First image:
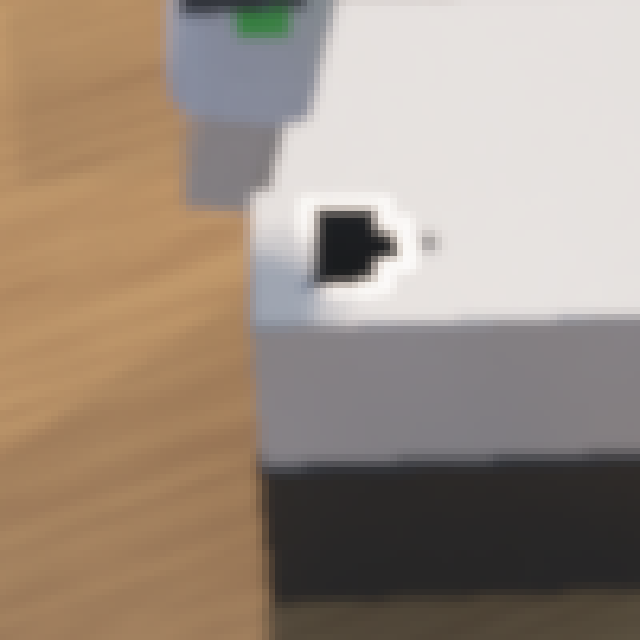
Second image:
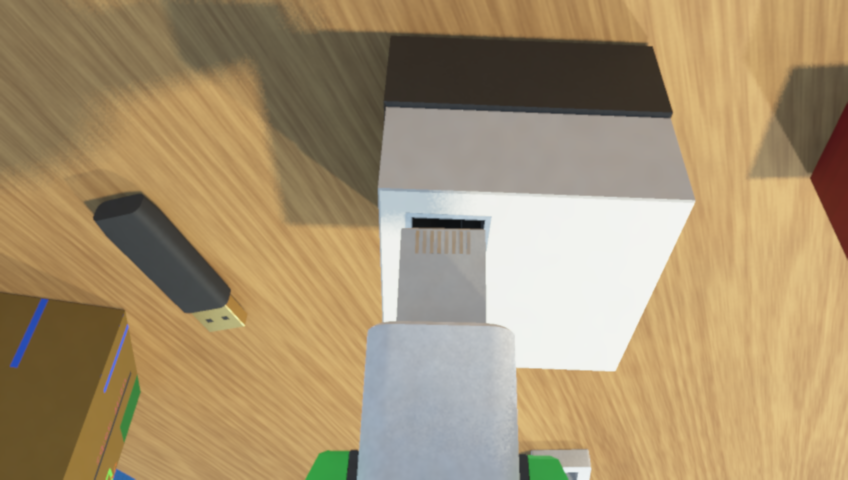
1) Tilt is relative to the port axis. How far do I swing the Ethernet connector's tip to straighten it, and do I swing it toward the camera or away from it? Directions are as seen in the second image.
12°, away from the camera

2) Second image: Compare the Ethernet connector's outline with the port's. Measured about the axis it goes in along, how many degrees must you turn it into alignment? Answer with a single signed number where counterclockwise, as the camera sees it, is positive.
-2 degrees

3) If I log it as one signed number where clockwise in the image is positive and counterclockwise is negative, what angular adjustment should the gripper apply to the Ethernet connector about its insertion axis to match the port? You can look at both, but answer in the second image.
2°

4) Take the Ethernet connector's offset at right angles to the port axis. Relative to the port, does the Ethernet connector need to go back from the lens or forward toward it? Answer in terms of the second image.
Back from the lens, 12.5 mm.

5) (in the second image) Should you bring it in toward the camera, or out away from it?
Out away from it

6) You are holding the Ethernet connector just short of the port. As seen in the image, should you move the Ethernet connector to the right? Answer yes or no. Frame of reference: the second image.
Yes

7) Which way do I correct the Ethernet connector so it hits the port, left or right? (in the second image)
right

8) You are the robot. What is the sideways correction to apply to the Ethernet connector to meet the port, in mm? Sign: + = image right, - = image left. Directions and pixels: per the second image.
+0.6 mm
